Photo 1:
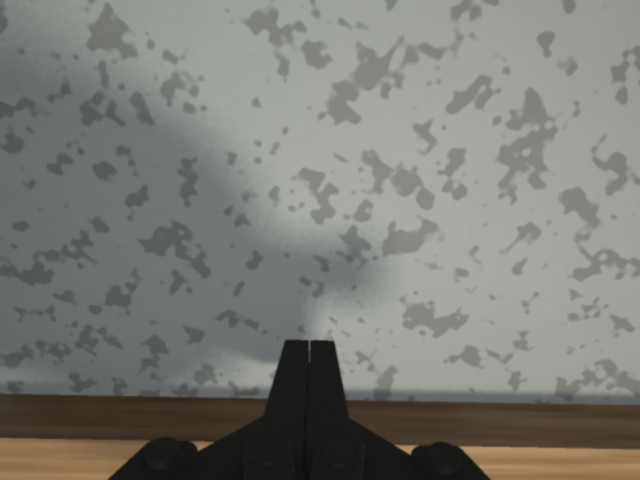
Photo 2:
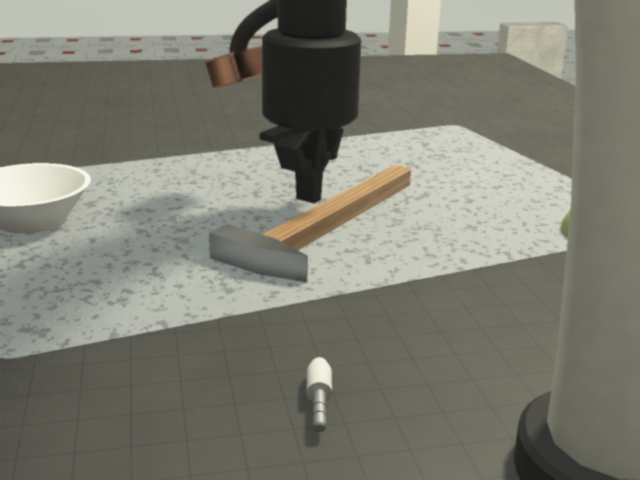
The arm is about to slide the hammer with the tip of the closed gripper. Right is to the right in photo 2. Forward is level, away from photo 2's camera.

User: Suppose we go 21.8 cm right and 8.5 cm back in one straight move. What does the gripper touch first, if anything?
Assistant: The hammer
